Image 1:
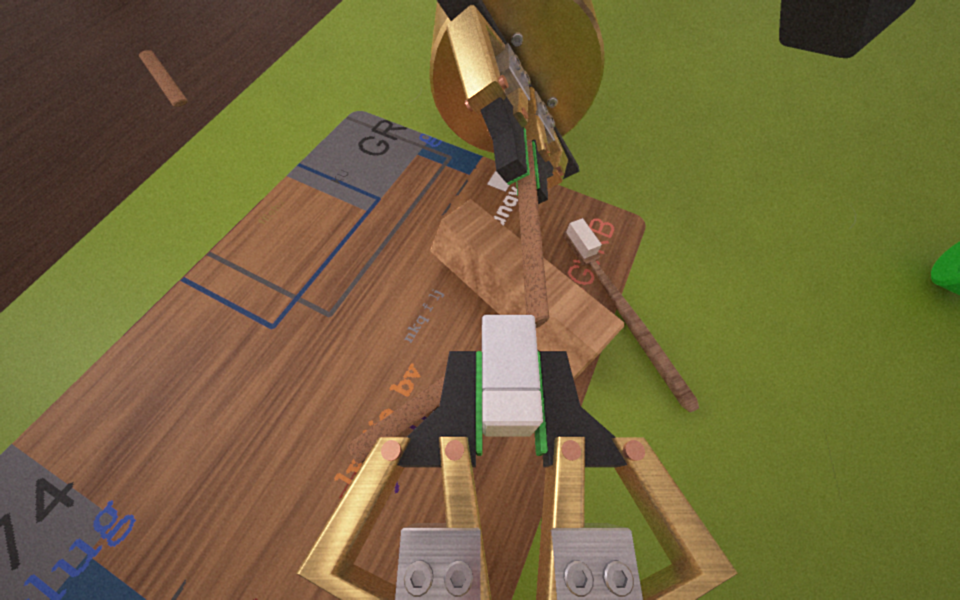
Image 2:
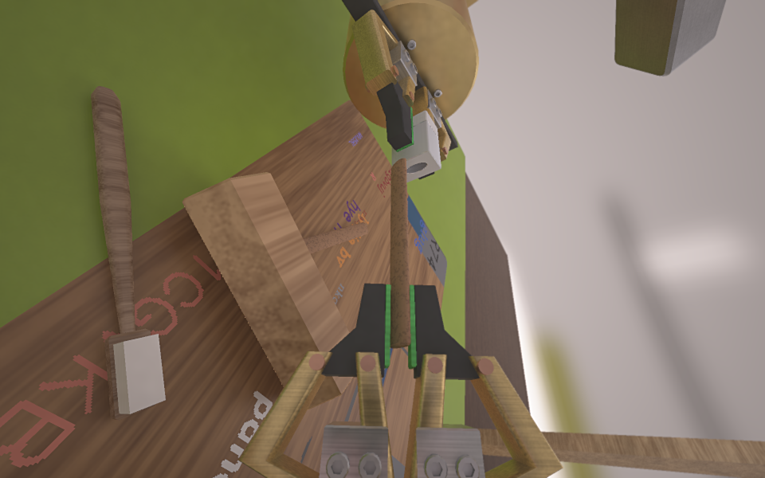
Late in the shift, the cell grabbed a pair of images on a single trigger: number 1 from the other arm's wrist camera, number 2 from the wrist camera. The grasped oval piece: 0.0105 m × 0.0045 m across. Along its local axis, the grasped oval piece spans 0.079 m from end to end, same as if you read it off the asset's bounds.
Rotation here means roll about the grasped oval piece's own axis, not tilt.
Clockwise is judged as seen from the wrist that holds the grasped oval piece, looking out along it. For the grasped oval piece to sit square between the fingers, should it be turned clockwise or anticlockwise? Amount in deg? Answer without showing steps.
Anticlockwise, 30°
